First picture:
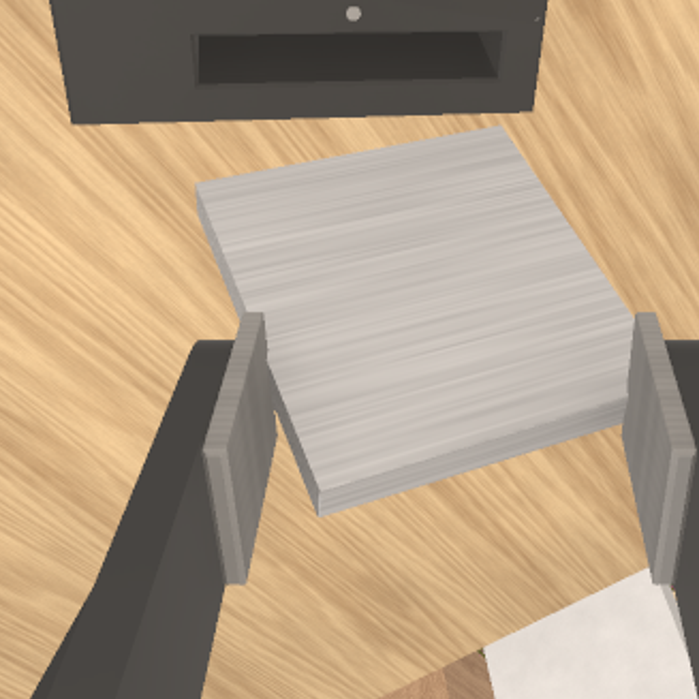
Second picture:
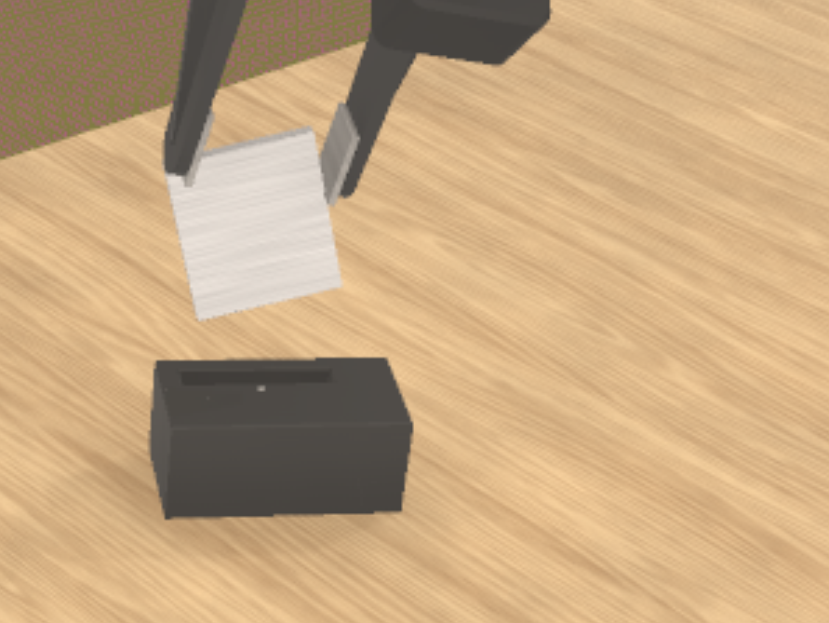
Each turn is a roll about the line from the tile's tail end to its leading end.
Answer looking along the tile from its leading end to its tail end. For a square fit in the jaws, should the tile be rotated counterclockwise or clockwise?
clockwise
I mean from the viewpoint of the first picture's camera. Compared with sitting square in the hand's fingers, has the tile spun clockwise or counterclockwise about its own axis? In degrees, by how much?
7.3 degrees clockwise
